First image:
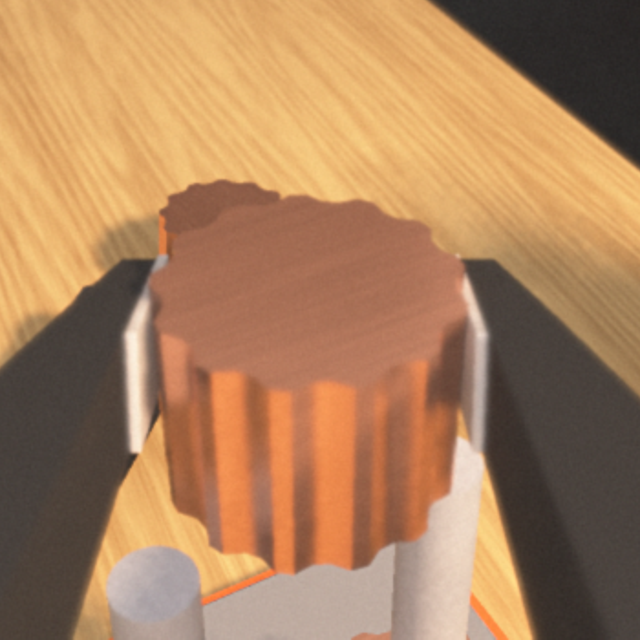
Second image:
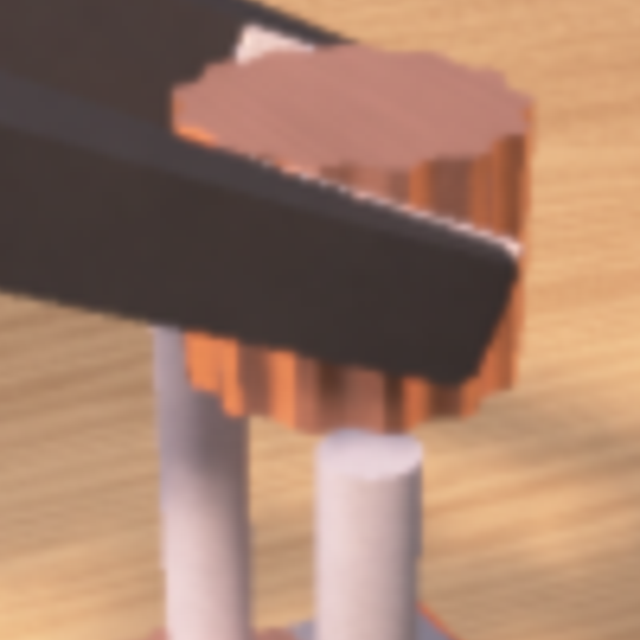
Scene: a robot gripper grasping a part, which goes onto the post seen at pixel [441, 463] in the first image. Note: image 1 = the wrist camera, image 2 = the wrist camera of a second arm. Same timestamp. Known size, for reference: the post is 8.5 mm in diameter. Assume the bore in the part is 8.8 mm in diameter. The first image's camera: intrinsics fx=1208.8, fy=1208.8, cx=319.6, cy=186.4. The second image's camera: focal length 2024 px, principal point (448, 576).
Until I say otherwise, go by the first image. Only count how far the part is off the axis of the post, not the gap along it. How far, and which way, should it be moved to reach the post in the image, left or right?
13.2 mm right

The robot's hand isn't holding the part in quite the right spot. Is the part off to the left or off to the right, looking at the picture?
It's off to the left.

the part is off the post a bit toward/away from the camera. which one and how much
toward, 2.0 mm
